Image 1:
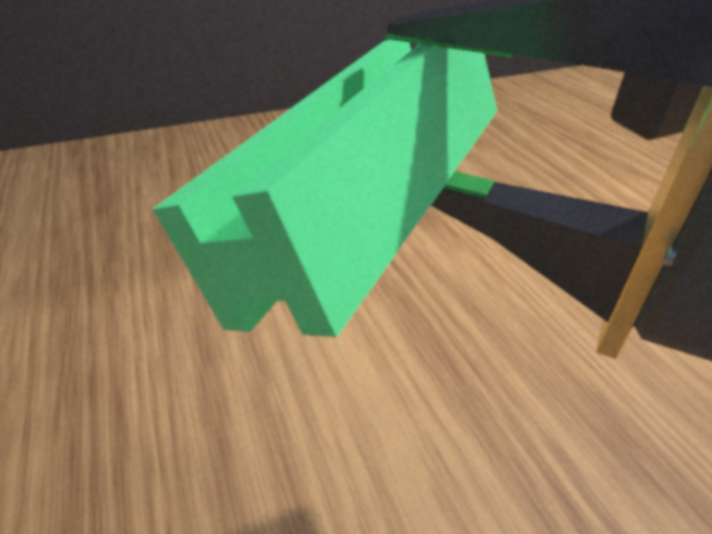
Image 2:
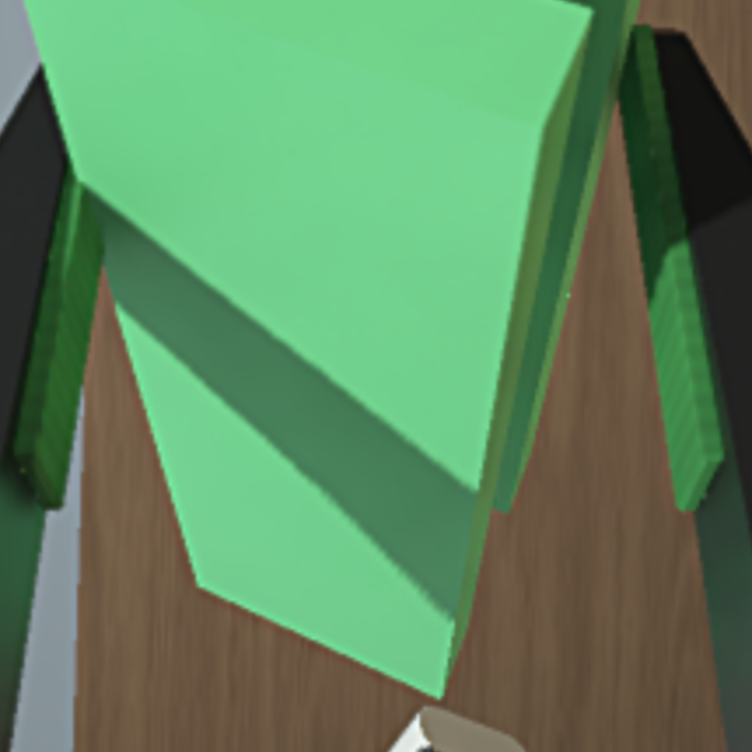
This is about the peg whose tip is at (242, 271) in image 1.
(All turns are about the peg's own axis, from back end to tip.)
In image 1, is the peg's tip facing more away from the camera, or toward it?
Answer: toward
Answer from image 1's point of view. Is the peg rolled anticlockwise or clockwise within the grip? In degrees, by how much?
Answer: 23° anticlockwise
